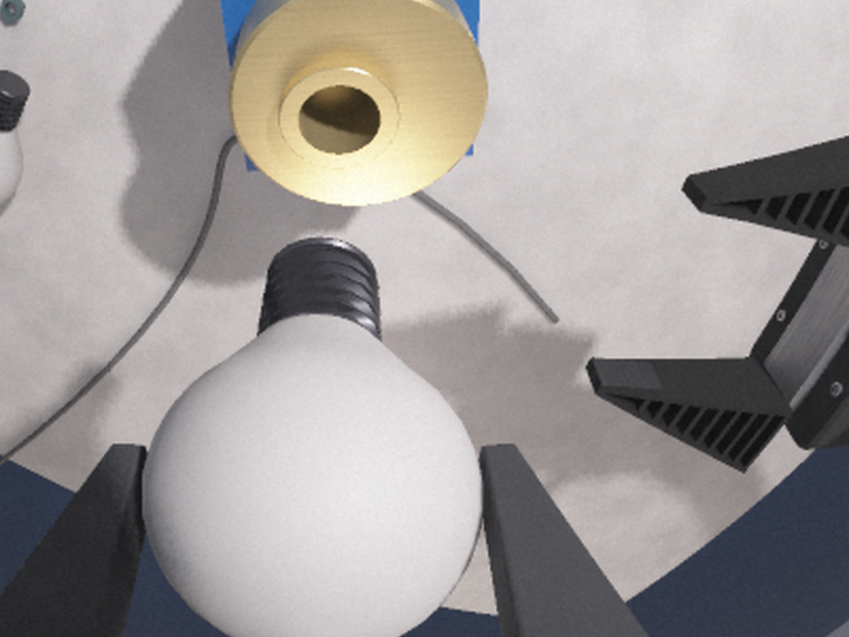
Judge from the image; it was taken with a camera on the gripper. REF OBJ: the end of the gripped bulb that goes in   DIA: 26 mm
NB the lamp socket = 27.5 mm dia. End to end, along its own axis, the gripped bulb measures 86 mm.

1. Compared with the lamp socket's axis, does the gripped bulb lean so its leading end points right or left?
right

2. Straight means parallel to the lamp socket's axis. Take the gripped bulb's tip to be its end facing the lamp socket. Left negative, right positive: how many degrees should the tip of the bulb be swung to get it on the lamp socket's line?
-2°

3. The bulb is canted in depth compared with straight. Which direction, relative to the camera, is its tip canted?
Away from the camera

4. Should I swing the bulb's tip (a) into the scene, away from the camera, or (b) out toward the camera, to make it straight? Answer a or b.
b

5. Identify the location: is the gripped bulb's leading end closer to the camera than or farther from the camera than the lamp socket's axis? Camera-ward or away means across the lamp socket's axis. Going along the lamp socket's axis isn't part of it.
closer

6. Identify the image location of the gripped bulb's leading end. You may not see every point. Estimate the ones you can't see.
[322, 278]

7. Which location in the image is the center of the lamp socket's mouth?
[339, 121]

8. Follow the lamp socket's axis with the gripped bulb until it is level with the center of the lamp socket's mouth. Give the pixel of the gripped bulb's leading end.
[319, 97]
